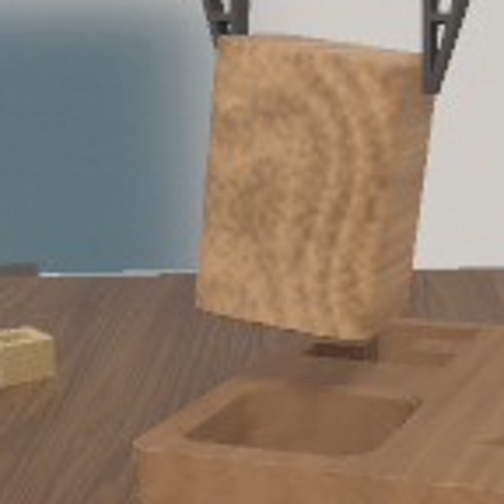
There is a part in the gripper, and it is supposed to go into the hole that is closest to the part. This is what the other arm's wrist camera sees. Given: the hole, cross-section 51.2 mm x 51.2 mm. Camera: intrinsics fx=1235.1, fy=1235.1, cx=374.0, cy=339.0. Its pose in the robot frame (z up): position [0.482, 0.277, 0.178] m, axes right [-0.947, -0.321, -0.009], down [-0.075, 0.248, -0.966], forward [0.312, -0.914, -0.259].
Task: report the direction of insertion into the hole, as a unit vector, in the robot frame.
[0.00, 0.00, -1.00]

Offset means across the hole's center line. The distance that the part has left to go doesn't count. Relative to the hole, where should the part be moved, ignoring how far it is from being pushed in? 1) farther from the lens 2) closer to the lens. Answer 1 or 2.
2

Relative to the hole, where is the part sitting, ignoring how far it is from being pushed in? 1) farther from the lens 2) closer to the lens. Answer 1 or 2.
1

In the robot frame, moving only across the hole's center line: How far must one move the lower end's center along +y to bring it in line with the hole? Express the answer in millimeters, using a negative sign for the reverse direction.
19

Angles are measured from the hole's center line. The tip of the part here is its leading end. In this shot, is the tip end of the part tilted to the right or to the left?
It's tilted to the left.

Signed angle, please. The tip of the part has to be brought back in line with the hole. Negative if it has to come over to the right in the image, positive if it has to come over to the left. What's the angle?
-7°

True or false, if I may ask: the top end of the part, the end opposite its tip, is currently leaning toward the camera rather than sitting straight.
True

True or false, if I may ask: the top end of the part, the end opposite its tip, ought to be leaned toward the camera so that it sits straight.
False

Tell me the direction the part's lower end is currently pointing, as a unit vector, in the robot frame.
[0.14, 0.01, -0.99]

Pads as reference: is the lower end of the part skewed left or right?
Left

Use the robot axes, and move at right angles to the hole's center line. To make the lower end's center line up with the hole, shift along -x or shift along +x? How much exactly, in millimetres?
-x, 7 mm
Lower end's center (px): [304, 306]
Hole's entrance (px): [303, 414]
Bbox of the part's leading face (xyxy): [187, 273, 410, 345]
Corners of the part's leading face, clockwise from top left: [187, 309], [257, 273], [410, 303], [360, 345]
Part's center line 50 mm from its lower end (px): [324, 124]
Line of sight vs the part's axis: 74 degrees
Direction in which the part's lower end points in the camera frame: [-0.12, 0.95, 0.29]
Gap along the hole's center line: 25 mm
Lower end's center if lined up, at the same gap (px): [301, 324]
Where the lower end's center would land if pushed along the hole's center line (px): [306, 391]
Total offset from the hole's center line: 20 mm
